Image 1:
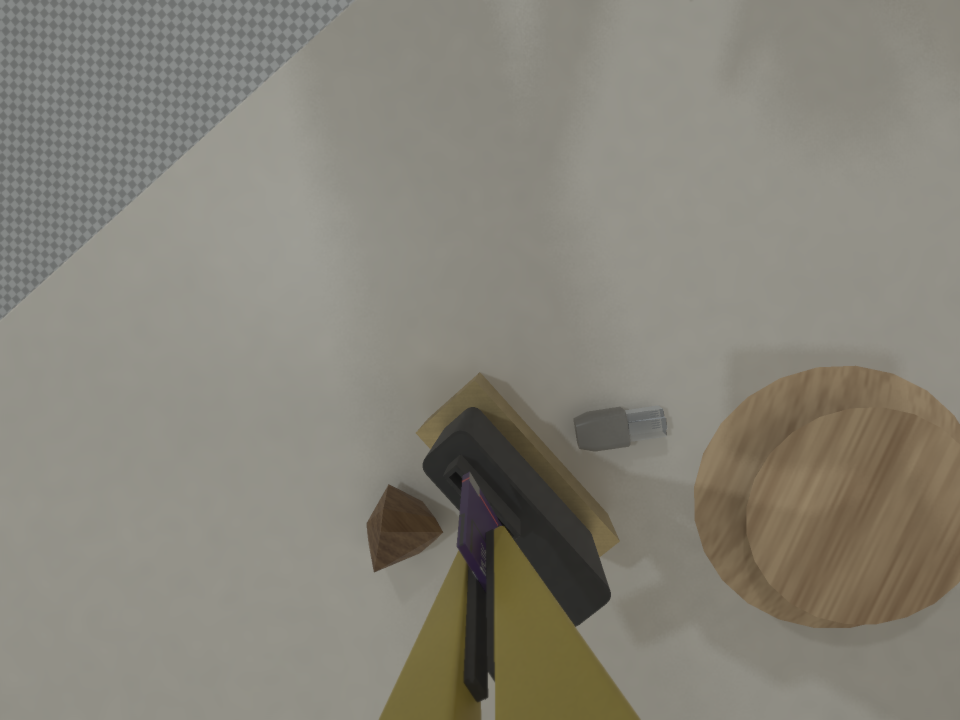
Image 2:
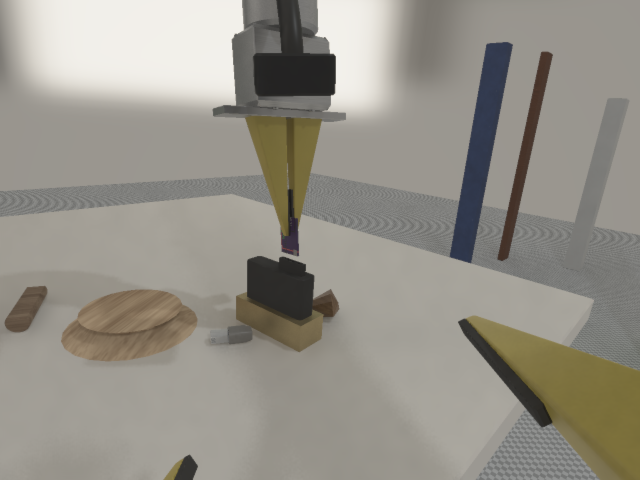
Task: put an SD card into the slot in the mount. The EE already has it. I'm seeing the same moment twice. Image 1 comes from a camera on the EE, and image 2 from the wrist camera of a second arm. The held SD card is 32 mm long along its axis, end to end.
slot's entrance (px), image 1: (481, 506)
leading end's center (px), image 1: (488, 509)
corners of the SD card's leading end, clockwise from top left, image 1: (462, 474), (469, 471), (512, 543), (506, 546)
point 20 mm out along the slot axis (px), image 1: (475, 540)
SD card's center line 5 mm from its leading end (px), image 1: (488, 519)
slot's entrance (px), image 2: (292, 260)
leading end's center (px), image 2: (290, 254)
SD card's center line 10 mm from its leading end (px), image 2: (289, 242)
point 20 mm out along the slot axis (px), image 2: (293, 238)
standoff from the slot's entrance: 6.8 mm
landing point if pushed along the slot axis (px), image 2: (289, 261)
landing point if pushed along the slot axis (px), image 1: (489, 499)
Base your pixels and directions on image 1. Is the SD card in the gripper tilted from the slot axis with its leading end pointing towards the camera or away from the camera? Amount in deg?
5.6° towards
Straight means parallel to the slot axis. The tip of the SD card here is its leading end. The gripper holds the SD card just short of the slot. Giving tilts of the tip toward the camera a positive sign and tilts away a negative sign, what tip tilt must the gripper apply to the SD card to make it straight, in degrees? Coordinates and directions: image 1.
-5.6°
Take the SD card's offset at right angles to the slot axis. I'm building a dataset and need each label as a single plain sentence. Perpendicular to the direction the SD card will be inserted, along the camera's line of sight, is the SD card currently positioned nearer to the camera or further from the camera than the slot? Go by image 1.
It is positioned nearer to the camera.
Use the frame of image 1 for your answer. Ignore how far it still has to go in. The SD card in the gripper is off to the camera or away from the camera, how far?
To the camera, 2.4 mm.
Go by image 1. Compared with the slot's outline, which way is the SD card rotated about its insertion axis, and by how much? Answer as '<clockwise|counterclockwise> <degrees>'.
clockwise 13.6
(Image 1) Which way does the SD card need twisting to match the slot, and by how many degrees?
Counterclockwise, 13.6°
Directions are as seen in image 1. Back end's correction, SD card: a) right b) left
b
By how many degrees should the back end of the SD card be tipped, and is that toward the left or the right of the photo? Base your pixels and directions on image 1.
5.4°, toward the left.
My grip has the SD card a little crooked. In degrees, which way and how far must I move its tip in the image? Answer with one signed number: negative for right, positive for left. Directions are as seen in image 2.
5.1°
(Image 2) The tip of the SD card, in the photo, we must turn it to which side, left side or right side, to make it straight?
left
